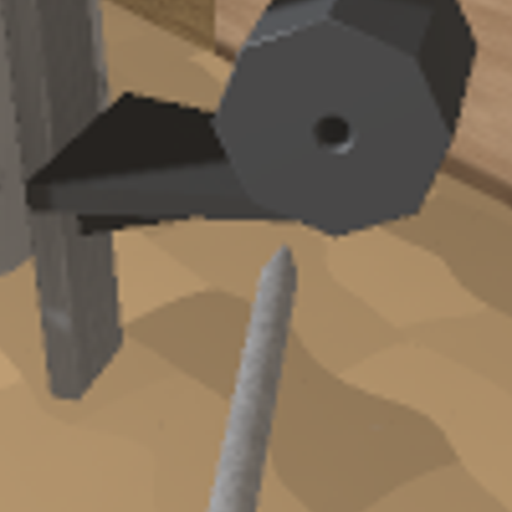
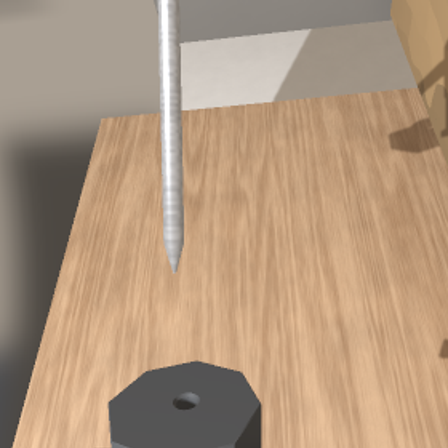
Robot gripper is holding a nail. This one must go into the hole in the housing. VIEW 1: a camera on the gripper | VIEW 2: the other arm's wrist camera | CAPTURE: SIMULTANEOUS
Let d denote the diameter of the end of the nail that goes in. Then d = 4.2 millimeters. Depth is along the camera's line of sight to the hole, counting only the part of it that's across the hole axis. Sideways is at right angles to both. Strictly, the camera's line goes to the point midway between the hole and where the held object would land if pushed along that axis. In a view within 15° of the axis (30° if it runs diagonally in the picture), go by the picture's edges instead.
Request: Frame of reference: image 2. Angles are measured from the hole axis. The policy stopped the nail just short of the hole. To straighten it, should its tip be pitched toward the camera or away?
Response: Its tip should be pitched away from the camera.
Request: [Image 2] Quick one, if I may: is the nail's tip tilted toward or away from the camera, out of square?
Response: Toward
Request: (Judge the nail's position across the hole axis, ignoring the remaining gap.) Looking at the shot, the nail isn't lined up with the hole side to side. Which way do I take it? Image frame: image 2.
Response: Right
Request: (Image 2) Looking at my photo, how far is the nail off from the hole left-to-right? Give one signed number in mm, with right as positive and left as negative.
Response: -1 mm
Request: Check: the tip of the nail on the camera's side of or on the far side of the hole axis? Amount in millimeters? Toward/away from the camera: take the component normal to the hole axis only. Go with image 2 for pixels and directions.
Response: far side, 1 mm
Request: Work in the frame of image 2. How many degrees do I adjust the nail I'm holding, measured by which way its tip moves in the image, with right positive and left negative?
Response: 1.8°
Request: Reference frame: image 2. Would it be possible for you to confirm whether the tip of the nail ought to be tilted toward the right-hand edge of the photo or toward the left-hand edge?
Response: It ought to be tilted toward the right-hand edge.
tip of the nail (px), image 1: (285, 245)
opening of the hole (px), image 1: (334, 134)
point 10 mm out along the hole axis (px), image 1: (318, 170)
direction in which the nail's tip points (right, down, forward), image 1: [0.03, -0.35, 0.94]
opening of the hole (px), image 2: (186, 401)
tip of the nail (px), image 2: (174, 272)
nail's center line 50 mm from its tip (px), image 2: (169, 24)
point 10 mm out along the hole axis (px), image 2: (184, 360)
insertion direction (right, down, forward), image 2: [0.01, 0.98, 0.21]
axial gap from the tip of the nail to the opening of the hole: 30 mm
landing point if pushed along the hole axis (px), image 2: (181, 400)
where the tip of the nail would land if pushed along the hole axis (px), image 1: (336, 127)
